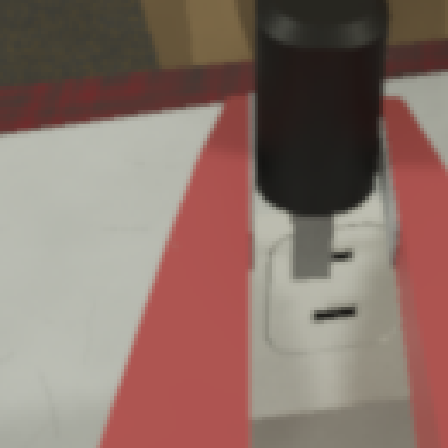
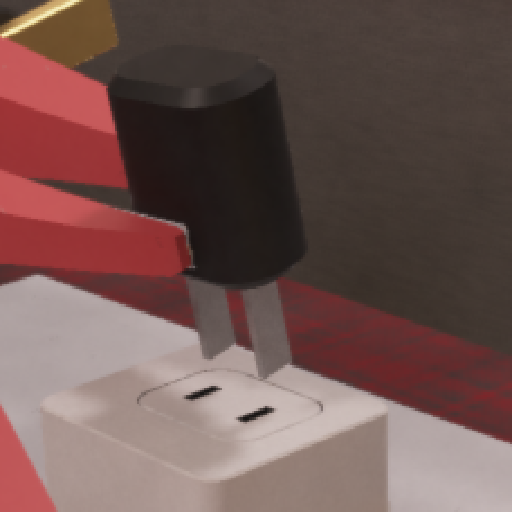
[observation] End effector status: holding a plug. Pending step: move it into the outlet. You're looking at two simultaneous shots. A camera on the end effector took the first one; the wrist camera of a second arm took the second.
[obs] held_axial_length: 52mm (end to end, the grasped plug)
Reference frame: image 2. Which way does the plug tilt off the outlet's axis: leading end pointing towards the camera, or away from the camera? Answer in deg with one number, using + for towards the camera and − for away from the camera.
-7.3
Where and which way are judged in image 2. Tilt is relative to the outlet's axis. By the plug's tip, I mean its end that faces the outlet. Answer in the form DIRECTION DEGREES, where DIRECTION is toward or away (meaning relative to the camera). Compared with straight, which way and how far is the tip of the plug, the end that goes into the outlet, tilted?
away 7.3
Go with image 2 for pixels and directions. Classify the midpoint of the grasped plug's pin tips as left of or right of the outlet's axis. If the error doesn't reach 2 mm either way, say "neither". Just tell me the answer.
right
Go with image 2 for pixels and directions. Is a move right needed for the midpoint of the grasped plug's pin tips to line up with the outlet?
no
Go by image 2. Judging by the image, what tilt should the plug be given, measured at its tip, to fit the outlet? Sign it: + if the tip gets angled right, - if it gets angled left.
-8.6°
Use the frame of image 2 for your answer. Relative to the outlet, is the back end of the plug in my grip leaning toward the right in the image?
No
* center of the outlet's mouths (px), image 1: (333, 285)
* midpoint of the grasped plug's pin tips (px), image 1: (309, 249)
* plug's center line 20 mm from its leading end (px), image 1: (313, 155)
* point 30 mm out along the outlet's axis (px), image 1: (303, 147)
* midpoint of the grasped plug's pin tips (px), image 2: (247, 361)
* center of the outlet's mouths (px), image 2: (228, 403)
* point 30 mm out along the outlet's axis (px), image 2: (222, 230)
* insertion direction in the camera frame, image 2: [0.09, 0.95, 0.30]
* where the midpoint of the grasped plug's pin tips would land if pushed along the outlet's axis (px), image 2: (248, 401)
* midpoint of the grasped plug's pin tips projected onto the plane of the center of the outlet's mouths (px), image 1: (315, 279)
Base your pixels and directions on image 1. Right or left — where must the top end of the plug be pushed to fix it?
It must be pushed to the left.
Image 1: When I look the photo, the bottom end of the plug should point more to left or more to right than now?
right
